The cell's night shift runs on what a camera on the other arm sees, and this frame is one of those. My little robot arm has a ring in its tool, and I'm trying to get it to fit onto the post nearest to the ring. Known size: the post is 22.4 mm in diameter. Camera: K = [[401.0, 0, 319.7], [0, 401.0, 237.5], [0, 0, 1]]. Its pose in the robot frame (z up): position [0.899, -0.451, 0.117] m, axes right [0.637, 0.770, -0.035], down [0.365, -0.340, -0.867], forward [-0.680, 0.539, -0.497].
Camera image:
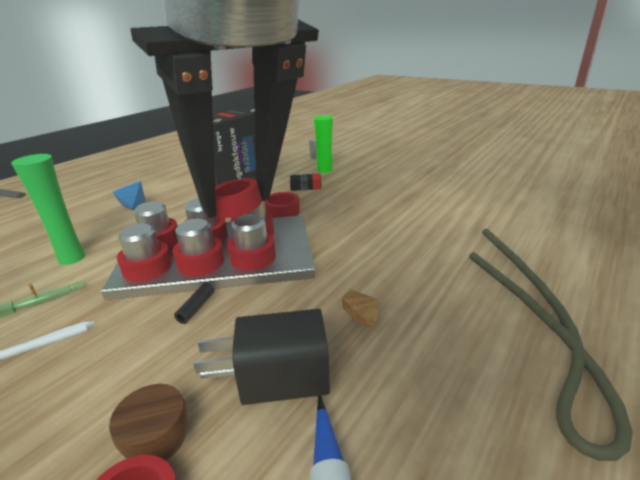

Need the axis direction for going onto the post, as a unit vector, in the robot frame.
[0.00, 0.00, -1.00]
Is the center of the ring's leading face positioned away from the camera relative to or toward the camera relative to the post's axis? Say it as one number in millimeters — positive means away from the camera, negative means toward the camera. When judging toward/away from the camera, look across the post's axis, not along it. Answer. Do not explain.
3.5
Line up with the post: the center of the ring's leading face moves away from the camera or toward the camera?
Toward
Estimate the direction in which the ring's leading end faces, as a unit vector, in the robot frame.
[0.11, 0.12, -0.99]
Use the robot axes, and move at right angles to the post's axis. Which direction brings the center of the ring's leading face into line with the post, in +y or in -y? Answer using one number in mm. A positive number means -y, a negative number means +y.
-2.8
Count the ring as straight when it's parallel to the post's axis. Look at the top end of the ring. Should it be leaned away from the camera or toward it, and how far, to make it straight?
Toward the camera, 2 degrees
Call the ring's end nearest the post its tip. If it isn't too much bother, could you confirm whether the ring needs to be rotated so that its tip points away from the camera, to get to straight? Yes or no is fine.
Yes
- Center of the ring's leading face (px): (238, 206)
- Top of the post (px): (247, 220)
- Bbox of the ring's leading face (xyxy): [214, 196, 261, 218]
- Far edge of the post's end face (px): (246, 214)
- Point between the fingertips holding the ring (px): (237, 205)
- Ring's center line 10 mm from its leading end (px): (233, 193)
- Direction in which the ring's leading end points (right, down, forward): [0.19, 0.85, 0.48]
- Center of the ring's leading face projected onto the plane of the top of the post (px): (240, 218)
